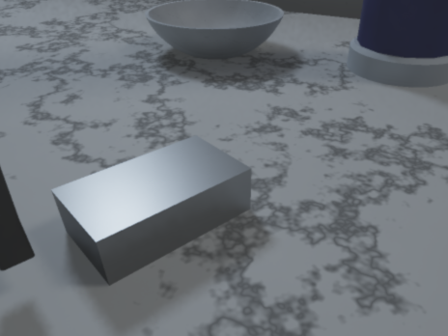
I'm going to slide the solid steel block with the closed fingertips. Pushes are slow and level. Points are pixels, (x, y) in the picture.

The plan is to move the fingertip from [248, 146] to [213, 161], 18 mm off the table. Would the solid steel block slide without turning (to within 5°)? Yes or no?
Yes
